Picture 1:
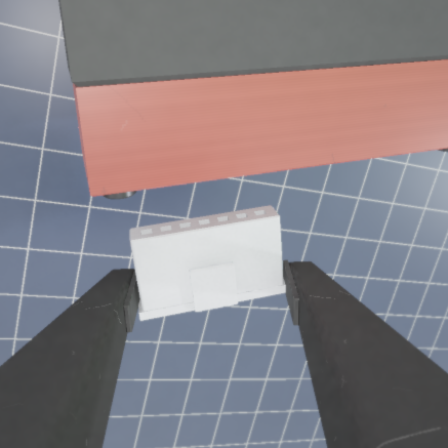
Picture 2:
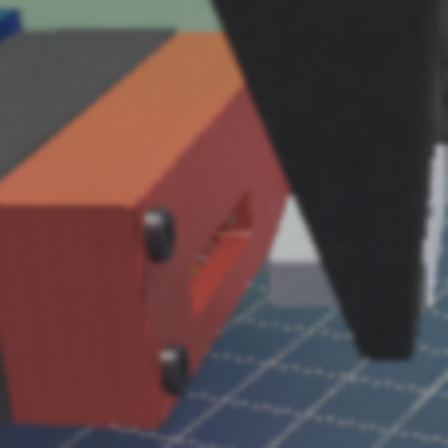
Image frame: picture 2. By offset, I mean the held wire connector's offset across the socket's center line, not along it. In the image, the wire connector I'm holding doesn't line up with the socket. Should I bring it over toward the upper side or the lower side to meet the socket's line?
lower
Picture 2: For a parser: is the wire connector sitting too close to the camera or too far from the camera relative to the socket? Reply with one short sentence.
It is too close to the camera.
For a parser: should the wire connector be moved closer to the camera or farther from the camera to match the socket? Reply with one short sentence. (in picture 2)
It should be moved farther from the camera.
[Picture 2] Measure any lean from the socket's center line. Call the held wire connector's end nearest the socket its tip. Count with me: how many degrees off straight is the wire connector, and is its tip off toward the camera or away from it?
3 degrees, toward the camera.
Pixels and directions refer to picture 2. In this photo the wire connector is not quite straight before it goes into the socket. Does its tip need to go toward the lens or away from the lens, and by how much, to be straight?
Away from the lens, 3°
